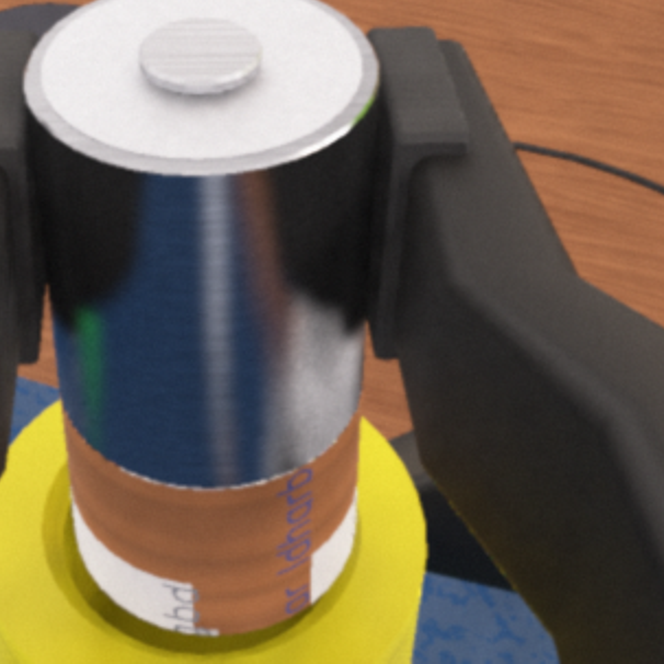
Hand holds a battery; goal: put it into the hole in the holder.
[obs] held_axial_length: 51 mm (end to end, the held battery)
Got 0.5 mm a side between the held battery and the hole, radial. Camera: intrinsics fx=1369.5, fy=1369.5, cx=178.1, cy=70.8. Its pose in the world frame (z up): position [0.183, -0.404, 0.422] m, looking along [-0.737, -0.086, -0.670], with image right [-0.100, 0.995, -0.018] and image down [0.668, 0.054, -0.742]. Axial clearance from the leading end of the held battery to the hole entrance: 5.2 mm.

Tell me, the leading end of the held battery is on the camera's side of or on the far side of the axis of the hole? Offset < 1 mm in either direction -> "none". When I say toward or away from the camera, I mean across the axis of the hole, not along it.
camera's side
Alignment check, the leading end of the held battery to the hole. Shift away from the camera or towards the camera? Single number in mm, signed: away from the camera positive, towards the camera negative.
3.7
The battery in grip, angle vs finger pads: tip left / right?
right
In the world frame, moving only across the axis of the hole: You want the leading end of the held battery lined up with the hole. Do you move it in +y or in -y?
-y
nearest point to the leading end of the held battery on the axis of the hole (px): (201, 481)
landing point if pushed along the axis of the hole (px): (214, 550)
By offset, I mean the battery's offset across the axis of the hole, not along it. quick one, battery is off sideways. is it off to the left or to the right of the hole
to the right
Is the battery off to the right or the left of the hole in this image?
The right
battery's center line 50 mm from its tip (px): (200, 62)
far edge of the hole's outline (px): (203, 414)
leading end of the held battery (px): (214, 513)
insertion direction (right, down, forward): [0.00, 0.85, 0.53]
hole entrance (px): (201, 518)
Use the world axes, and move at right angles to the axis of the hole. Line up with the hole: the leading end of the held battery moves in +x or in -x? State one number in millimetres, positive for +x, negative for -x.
-3.6
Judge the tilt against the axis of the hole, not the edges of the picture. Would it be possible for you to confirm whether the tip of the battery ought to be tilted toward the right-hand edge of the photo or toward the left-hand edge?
It ought to be tilted toward the left-hand edge.
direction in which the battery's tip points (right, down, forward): [0.04, 0.84, 0.55]
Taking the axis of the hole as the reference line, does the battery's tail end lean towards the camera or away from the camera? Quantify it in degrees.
towards, 1°
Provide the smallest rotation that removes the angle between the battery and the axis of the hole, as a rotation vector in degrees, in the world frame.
[-2, -1, 0]
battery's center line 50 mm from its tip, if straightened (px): (224, 56)
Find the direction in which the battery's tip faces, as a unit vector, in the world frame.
[0.15, 0.03, -0.99]
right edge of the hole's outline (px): (340, 521)
